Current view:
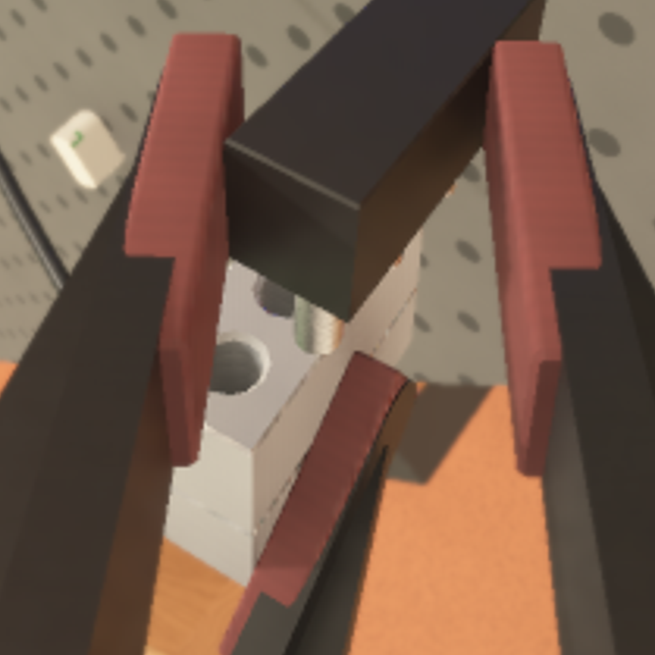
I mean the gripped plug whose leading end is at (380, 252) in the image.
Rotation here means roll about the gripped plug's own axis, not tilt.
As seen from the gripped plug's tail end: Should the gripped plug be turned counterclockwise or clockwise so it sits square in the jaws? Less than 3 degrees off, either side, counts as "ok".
Counterclockwise
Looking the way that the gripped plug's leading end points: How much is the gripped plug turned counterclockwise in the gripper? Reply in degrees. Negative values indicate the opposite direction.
-30
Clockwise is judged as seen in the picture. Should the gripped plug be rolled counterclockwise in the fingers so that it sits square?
Yes
